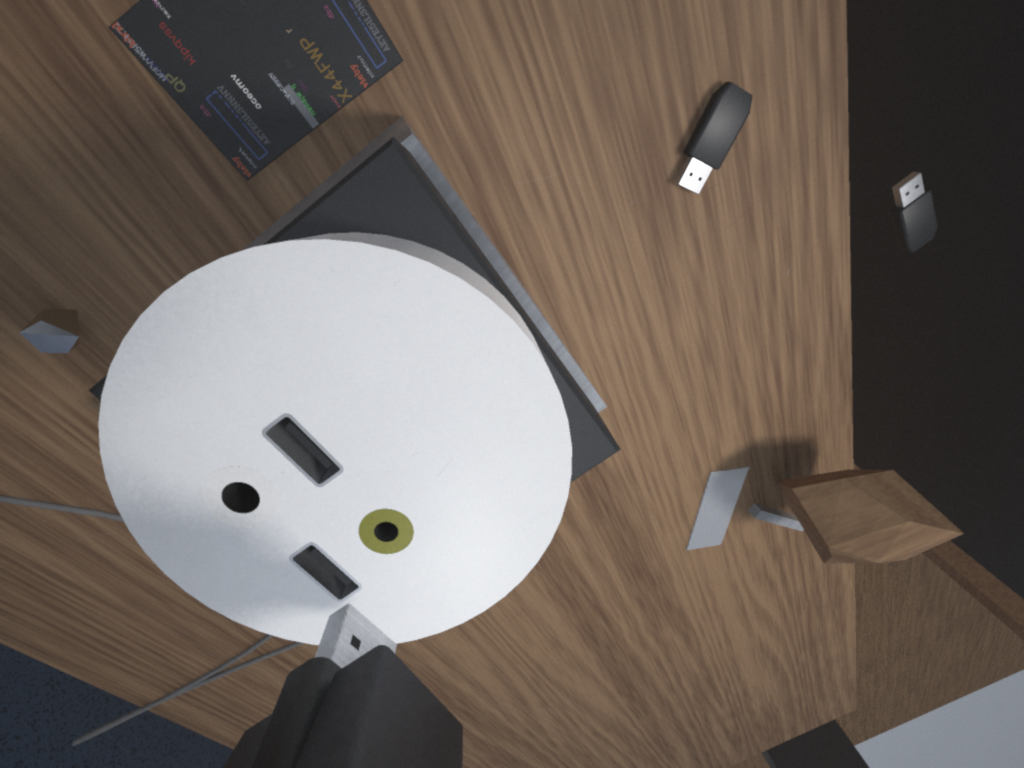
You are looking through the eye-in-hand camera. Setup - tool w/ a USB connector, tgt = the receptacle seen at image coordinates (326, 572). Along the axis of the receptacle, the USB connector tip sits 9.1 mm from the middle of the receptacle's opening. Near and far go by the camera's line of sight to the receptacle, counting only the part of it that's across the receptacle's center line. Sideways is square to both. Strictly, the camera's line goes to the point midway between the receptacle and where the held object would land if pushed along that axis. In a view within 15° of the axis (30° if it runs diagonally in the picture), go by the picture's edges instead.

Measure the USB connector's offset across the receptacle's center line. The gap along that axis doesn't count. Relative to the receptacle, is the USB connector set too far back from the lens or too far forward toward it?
Too far back from the lens, 1 mm.
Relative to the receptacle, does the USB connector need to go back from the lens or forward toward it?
Forward toward the lens, 1 mm.
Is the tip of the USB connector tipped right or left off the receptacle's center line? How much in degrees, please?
0°
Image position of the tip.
(363, 629)
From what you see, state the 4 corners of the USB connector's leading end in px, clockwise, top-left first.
(328, 615), (349, 601), (397, 643), (377, 656)
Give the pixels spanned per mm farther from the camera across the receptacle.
4.5
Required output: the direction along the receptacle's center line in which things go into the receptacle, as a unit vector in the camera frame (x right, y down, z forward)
[-0.08, -0.34, 0.94]
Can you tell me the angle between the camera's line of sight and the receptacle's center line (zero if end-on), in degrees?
43
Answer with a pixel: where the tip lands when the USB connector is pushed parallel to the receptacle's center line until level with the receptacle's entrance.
(373, 590)
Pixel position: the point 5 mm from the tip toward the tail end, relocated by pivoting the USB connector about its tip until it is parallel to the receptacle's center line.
(357, 655)
